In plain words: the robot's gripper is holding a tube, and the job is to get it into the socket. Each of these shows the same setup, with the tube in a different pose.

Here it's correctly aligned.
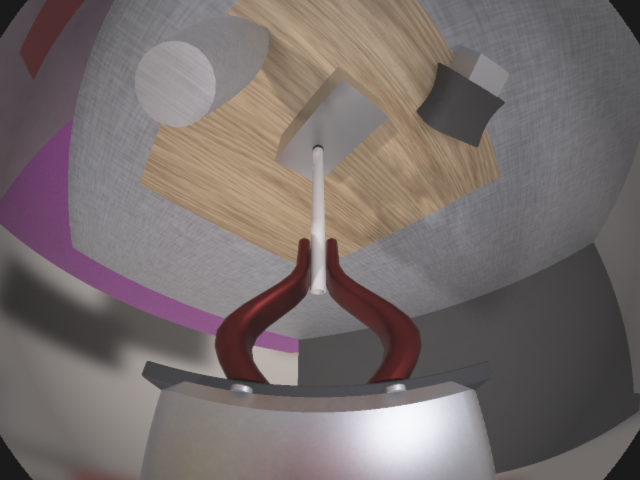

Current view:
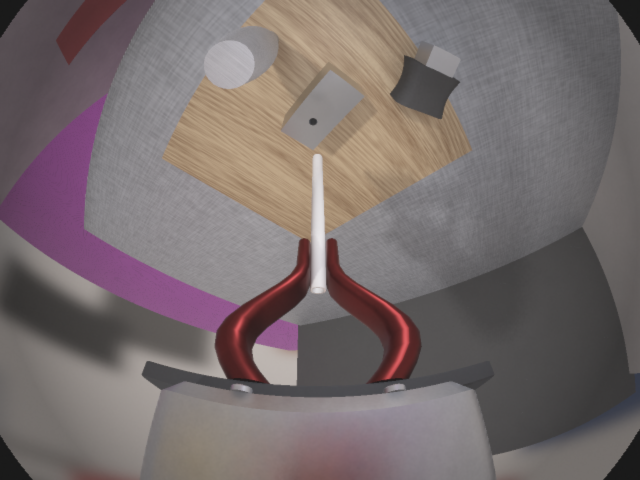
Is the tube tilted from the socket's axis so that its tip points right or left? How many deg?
0°
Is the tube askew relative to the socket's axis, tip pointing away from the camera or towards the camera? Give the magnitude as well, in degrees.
Away, 4°
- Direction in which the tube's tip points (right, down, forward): [0.00, -0.77, 0.64]
